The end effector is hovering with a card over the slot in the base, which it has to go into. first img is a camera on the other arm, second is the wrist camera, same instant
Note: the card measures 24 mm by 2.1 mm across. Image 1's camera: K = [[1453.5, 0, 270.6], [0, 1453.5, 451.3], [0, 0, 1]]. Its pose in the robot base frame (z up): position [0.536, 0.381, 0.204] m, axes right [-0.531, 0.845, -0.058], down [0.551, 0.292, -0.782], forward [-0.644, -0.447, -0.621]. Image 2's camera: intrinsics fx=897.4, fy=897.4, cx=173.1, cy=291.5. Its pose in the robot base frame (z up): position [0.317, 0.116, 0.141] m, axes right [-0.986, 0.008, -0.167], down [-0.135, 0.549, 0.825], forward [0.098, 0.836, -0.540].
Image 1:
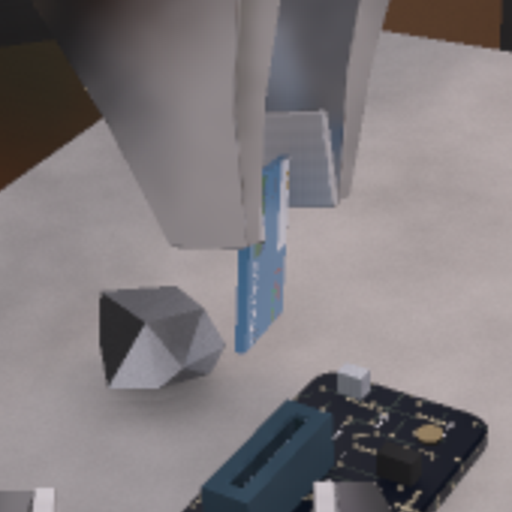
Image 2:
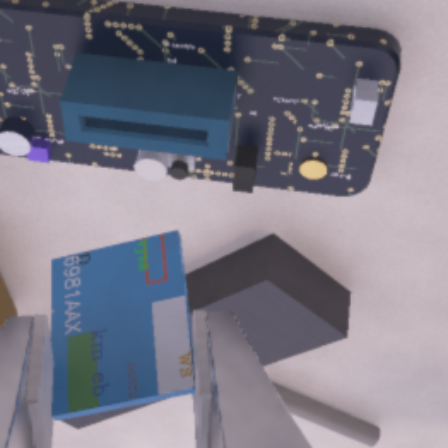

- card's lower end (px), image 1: (259, 332)
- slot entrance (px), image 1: (268, 449)
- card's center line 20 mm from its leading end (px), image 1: (263, 232)
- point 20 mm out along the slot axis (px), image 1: (262, 369)
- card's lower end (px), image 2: (115, 247)
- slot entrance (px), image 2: (144, 131)
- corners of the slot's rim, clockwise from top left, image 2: (82, 118), (207, 133), (206, 143), (83, 129)
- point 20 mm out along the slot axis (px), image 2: (124, 209)
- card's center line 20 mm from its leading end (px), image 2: (120, 341)
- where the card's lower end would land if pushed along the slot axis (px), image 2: (145, 131)
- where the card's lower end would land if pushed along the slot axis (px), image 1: (268, 448)

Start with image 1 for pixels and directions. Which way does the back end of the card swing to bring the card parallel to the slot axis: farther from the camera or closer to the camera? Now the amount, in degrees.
12.5° closer

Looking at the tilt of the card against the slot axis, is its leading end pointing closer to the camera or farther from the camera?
closer

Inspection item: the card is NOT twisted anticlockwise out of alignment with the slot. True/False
False

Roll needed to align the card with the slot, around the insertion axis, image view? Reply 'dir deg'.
cw 15.1

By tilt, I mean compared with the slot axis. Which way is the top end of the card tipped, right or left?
It's tipped right.

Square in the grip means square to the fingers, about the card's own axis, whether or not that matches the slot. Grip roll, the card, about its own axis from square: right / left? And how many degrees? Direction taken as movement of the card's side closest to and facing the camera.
15.8° right

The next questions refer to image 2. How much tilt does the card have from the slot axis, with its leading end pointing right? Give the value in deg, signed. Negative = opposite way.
-13.3

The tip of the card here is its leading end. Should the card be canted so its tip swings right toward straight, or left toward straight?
Right
